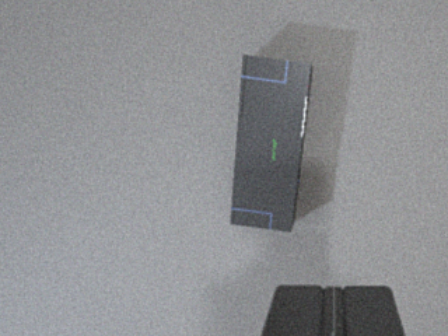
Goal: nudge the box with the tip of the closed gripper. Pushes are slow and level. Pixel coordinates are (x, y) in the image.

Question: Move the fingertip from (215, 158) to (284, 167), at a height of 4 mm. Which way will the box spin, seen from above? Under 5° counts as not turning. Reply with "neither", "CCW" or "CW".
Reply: CCW
